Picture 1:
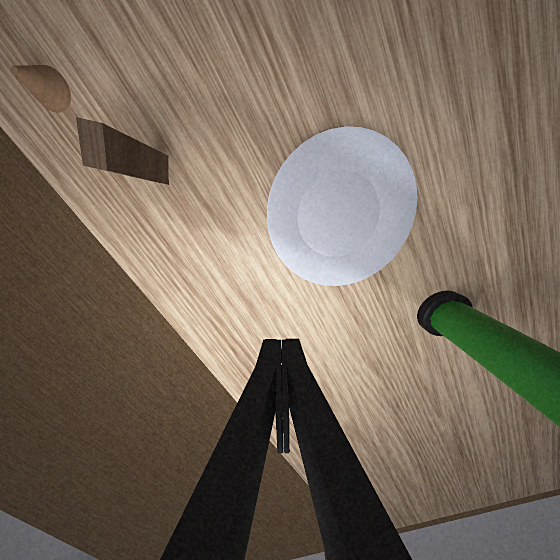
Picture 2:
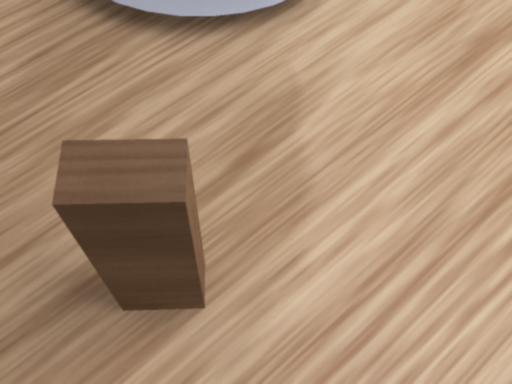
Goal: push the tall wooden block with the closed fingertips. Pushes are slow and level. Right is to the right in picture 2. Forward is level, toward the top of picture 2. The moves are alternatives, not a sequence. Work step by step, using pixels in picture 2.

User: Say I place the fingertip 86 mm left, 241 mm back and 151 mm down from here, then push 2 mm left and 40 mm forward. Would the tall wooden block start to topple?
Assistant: Center of mass: (148, 242)
Path: (131, 300) to (140, 185)
The push is 95 mm up, and the edge of the base is 12 mm past the center of mass.
Tipping takes table friction over about 0.1, and most tables have more.
Answer: Yes.

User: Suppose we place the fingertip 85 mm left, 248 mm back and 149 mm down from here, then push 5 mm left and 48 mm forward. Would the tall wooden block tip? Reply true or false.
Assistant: Center of mass: (148, 242)
Path: (131, 322) to (131, 181)
The push is 97 mm up, and the edge of the base is 12 mm past the center of mass.
Tipping takes table friction over about 0.1, and most tables have more.
Answer: true
